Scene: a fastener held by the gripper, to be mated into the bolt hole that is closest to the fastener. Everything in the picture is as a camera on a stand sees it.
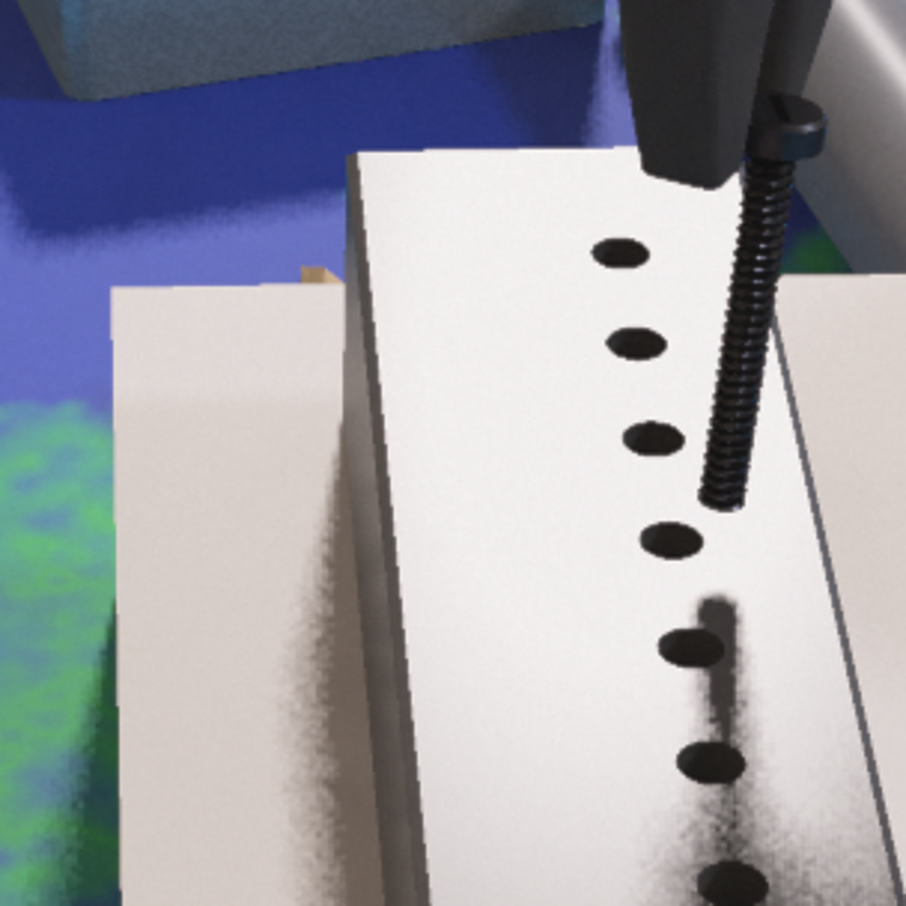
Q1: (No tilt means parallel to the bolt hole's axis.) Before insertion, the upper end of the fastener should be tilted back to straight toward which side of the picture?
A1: Left

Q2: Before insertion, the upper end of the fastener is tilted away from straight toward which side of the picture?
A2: Right

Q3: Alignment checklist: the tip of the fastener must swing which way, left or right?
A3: right

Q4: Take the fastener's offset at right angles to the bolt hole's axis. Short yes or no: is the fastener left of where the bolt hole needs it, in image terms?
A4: No

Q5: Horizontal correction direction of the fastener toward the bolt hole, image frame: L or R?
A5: L

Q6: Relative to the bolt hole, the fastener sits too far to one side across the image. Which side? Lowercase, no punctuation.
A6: right

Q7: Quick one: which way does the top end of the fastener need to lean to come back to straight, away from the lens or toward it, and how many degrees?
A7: Toward the lens, 10°

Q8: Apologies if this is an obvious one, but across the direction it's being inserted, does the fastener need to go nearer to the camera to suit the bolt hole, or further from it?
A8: further

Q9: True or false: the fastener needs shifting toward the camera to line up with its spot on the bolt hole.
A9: False
